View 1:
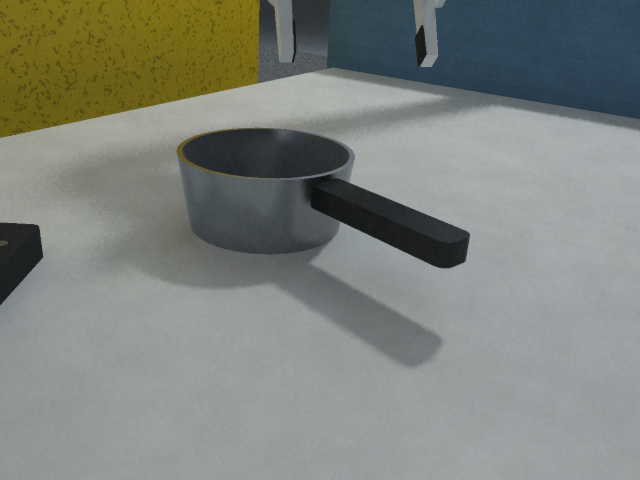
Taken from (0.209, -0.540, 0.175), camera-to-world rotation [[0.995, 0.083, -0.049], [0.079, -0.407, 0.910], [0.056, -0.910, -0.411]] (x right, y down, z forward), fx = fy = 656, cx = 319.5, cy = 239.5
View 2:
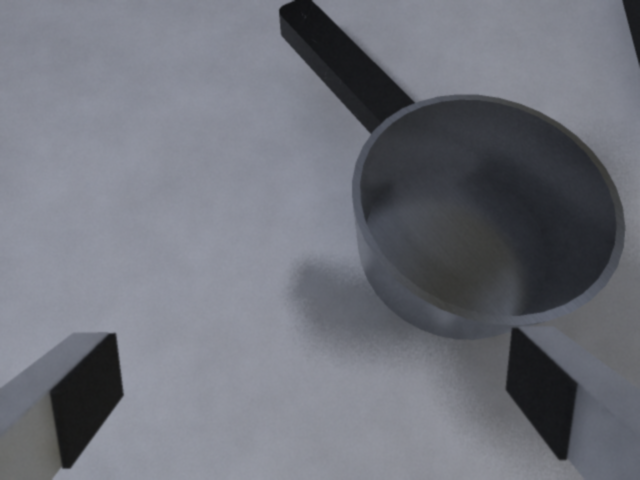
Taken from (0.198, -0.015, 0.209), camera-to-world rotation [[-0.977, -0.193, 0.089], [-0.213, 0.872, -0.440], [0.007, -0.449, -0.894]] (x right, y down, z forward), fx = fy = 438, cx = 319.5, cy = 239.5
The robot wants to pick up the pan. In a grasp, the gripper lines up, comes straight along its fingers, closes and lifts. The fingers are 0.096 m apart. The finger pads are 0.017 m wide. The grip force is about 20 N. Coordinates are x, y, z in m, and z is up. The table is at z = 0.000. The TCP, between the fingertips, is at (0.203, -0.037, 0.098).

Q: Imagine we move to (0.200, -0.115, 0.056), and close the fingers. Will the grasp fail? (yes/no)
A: yes

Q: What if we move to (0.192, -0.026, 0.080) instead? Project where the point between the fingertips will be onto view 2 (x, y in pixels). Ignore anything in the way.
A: (346, 421)

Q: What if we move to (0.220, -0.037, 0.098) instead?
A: (249, 346)

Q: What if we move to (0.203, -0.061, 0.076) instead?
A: (332, 299)

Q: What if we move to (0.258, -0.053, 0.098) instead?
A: (135, 258)

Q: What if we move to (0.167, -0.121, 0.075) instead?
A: (459, 170)

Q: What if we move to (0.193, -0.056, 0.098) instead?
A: (368, 297)

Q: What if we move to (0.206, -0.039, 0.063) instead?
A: (306, 375)
